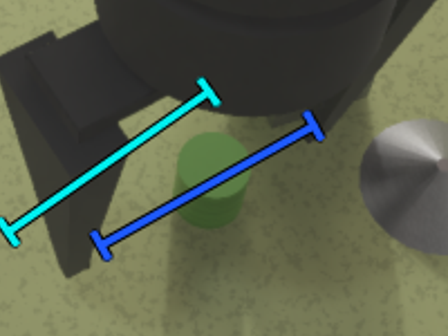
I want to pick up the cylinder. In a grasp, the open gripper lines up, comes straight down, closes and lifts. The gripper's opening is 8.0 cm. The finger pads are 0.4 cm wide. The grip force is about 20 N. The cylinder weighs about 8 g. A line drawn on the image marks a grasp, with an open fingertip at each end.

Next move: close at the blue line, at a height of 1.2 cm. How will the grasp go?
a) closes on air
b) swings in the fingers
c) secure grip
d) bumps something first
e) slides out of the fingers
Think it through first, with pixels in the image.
Open fingertips: (100, 245) and (313, 125)
Way in: clear.
The fingers overlap it by 1.0 cm from their tips.
Width at the pads: 2.1 cm
Once gripped, the pads press on it head-on.
Weight: about 8 g
Center of mass: (210, 181), 0.1 cm horizontally from the middle of where it's gripped
The pads can hold that.
Answer: c
